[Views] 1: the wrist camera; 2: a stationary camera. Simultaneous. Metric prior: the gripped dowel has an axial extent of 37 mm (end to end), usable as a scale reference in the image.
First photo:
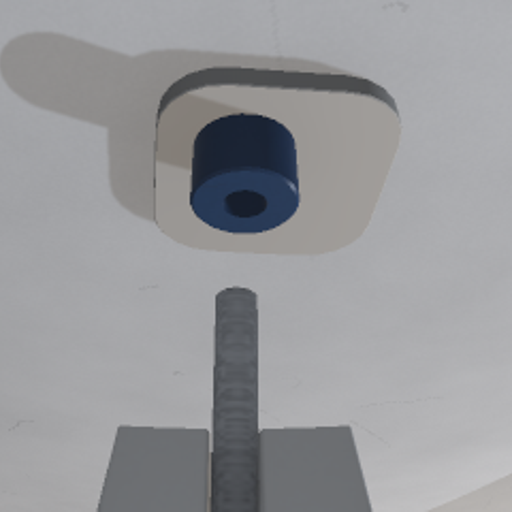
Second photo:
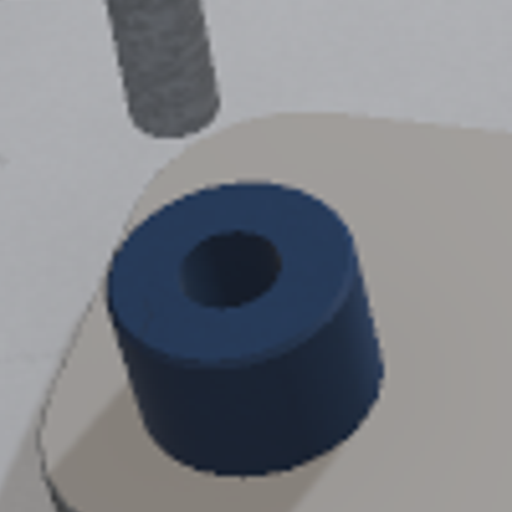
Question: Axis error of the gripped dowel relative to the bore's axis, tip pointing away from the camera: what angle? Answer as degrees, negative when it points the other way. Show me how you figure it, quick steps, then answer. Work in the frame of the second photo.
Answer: If it were straight, the gripped dowel would be seen about 46° from end-on
It's seen about 45° from end-on
Its rear end leans 46 - 45 = 1° towards the camera, so its tip points away from the camera
So: 1
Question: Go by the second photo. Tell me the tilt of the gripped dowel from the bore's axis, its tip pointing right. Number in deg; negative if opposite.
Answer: -3
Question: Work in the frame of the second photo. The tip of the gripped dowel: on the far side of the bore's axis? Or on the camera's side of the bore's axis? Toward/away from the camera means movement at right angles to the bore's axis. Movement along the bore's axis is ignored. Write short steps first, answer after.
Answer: The second photo: tip at [175, 109], bore at [229, 269]
The first photo: tip at [236, 295], bore at [244, 204]
Let g be the gap along the axis, d the offset away from the second photo's camera, and s the offset to the right in the second photo
s ≈ -0.5 mm
In the second photo it looks 9.7 mm out along the axis: 0.7 g + 0.72 d = 9.7
In the first photo it looks 11.7 mm out along the axis: 0.79 g - 0.24 d + 0.56 s = 11.7
Solving: g = 14.9 mm, d = -1.0 mm
So: camera's side
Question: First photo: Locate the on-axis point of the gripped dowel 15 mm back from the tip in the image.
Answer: [235, 407]
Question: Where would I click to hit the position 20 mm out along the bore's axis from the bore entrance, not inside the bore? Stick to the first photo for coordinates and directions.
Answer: [245, 331]
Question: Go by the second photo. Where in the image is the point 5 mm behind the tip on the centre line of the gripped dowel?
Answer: [163, 48]
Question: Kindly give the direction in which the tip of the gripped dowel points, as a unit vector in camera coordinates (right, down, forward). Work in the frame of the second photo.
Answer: [0.02, 0.65, 0.76]
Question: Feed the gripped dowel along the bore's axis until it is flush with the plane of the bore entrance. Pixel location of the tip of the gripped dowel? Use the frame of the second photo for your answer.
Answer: [224, 283]
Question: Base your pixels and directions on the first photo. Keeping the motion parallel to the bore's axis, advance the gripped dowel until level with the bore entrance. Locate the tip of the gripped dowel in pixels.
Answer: [236, 203]
